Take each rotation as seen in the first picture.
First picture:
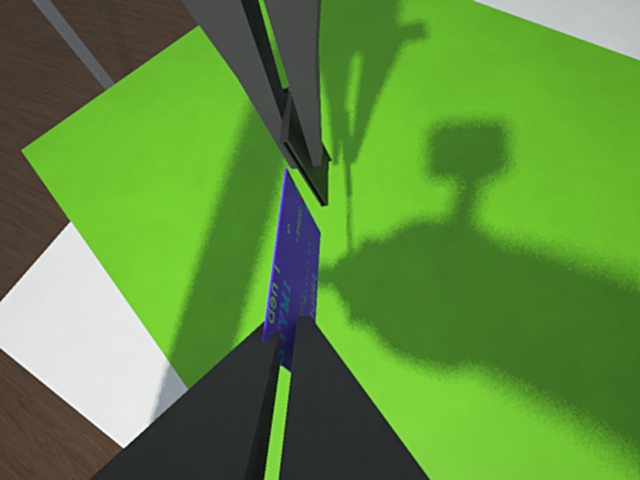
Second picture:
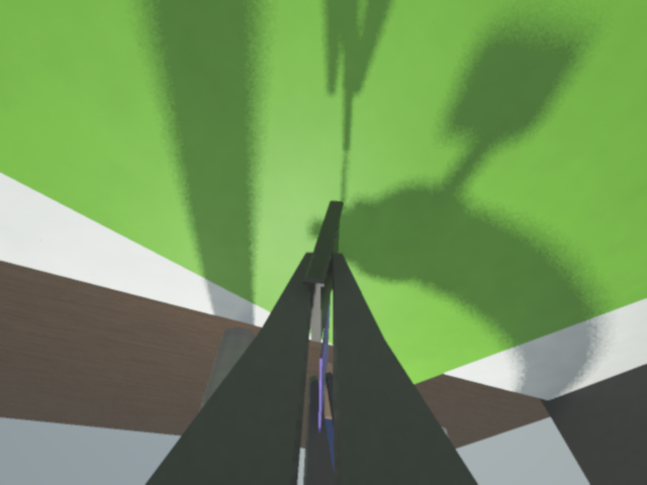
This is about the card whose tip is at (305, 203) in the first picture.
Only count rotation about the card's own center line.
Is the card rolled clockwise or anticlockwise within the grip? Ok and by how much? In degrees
Anticlockwise, 19°
